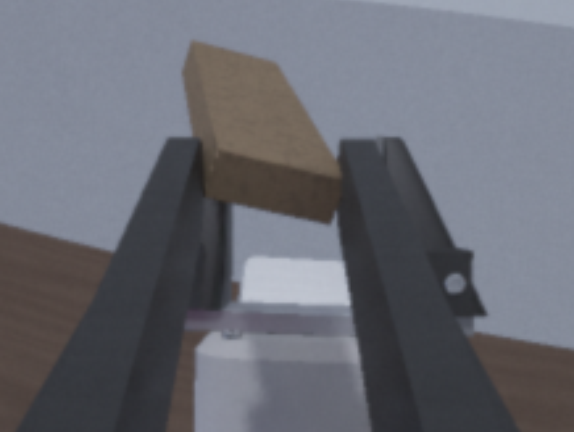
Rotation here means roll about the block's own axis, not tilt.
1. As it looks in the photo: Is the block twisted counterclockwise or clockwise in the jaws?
clockwise

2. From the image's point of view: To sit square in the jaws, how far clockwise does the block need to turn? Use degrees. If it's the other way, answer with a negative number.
-17

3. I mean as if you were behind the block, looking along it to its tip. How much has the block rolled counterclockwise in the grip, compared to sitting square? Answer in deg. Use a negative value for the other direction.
-17
